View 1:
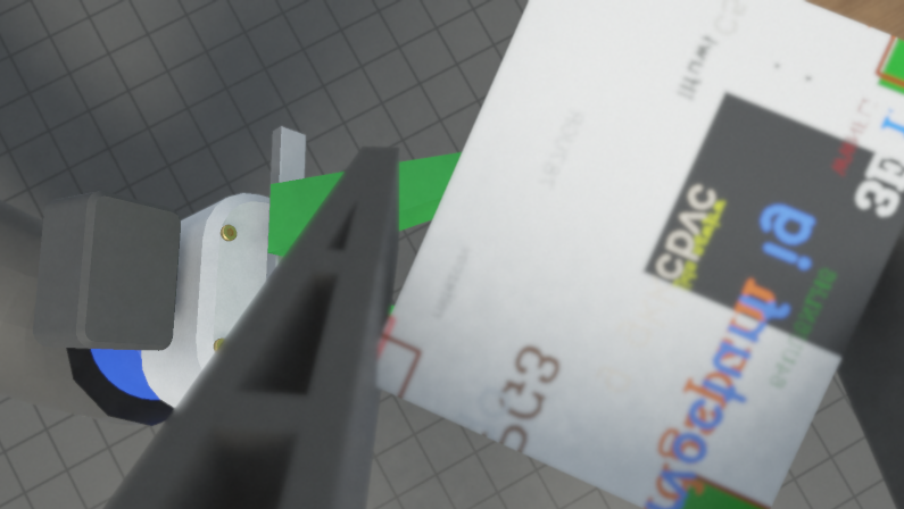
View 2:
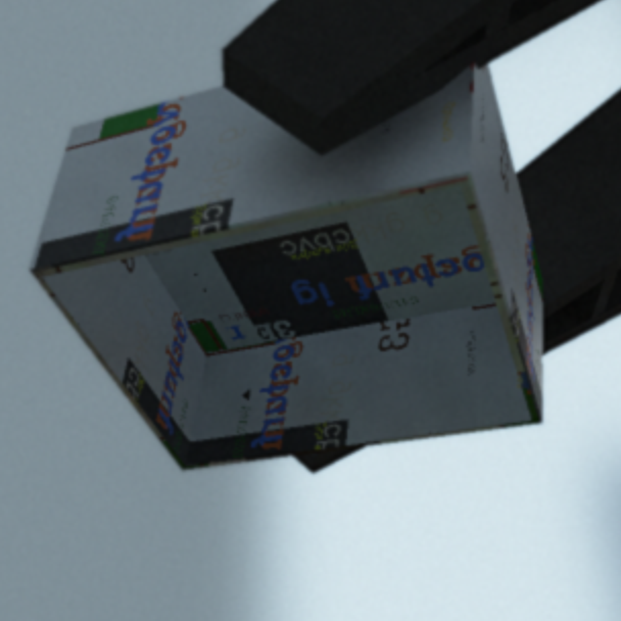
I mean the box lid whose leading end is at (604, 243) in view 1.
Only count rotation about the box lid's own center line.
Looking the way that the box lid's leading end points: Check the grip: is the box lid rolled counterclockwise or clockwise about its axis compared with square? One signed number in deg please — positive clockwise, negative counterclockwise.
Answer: +20
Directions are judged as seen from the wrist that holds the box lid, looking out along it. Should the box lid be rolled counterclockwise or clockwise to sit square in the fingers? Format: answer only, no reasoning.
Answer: counterclockwise
